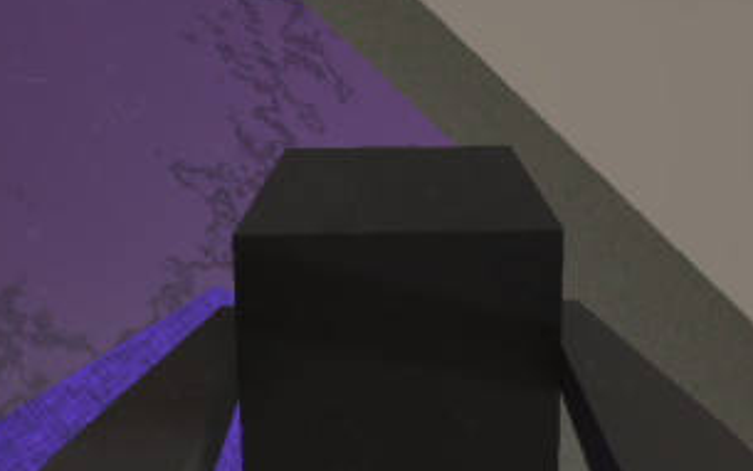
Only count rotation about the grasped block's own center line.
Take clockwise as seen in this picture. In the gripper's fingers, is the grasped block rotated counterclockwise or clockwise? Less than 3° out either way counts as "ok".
ok
